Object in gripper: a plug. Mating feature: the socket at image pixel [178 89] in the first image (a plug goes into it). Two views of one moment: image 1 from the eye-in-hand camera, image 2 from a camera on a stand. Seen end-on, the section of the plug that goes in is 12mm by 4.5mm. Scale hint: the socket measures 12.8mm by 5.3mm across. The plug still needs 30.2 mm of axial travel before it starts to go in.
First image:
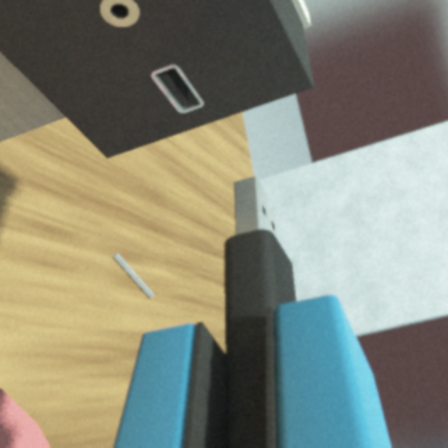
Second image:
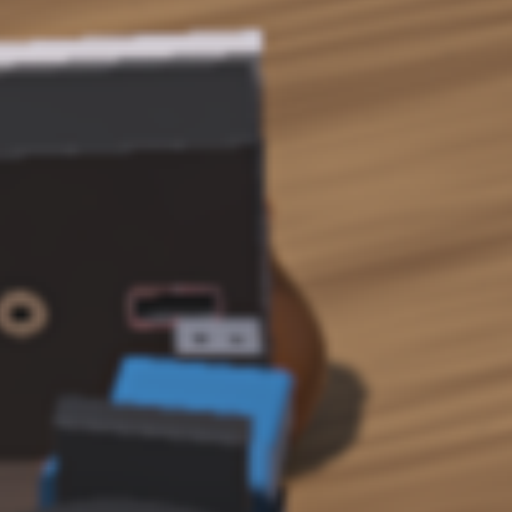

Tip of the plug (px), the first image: (255, 195)
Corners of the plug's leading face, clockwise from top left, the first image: (233, 180), (256, 174), (276, 209), (254, 215)
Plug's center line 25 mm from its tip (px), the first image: (263, 325)
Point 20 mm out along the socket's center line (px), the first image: (173, 157)
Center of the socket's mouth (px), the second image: (175, 306)
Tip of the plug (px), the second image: (217, 331)
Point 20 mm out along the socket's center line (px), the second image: (176, 378)
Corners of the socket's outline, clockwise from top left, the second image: (132, 294), (216, 290), (217, 319), (134, 322)
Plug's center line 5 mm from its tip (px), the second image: (217, 350)
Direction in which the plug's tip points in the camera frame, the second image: [-0.01, -0.59, 0.81]
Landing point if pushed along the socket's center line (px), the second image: (212, 222)
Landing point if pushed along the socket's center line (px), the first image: (248, 87)

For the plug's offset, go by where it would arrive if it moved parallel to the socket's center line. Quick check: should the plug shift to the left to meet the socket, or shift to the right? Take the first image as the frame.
It should shift to the left.

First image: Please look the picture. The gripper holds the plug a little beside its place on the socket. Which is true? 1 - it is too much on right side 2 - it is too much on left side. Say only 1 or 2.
1

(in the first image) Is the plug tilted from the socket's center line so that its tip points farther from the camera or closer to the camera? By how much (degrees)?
0°

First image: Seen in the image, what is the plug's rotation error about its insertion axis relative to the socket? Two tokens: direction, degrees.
clockwise 4

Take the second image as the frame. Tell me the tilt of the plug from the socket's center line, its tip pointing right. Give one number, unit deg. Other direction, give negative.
0
